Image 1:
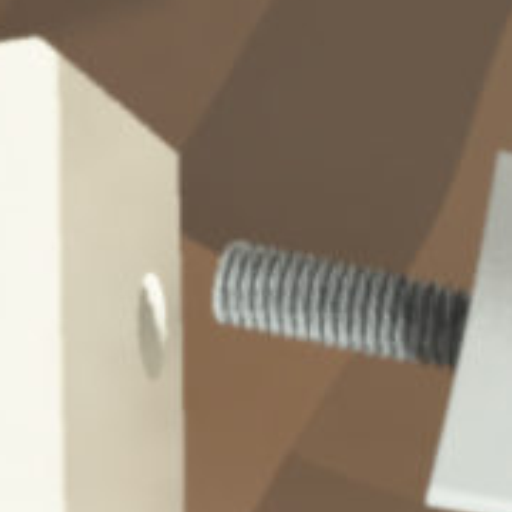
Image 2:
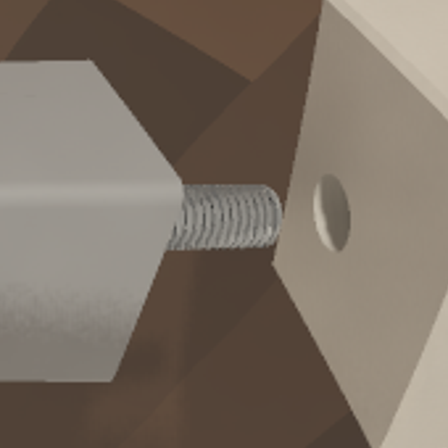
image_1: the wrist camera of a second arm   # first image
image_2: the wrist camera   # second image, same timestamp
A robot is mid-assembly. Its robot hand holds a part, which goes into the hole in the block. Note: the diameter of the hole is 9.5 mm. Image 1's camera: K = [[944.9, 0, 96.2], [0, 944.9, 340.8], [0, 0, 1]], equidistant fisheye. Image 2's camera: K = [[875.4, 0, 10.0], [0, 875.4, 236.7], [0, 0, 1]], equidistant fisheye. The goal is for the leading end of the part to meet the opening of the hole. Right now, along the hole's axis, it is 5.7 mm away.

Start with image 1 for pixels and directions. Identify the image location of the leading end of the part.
[227, 281]
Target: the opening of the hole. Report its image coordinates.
[152, 327]
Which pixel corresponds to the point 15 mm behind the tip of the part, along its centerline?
[384, 313]
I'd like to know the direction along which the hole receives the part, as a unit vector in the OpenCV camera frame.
[-0.95, 0.02, 0.31]
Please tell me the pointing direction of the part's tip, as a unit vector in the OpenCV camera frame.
[-0.88, -0.21, 0.43]
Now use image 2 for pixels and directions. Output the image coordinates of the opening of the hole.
[331, 213]
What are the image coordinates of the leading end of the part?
[264, 216]
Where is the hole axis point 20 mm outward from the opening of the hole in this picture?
[174, 233]
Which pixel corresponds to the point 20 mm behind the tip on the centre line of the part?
[124, 217]
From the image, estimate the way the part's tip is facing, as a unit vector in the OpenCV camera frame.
[0.94, -0.02, 0.35]
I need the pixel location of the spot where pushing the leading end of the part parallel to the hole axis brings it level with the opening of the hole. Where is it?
[305, 211]
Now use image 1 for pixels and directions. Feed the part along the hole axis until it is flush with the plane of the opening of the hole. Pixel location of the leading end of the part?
[168, 283]
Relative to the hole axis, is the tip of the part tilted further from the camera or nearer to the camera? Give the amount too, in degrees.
8° further
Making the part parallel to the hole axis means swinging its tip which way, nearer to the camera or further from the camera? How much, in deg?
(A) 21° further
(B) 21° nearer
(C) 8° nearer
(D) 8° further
C
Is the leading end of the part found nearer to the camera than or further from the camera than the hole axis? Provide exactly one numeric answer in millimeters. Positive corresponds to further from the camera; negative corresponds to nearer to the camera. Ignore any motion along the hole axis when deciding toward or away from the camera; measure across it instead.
6.2
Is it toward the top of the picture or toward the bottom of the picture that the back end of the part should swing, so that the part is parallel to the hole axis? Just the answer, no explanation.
Up
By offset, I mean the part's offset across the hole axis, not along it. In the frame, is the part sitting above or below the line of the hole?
Above
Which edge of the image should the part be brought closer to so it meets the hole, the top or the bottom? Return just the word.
bottom
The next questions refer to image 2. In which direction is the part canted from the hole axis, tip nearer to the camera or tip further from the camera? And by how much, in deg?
14° further
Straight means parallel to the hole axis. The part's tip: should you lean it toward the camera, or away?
toward
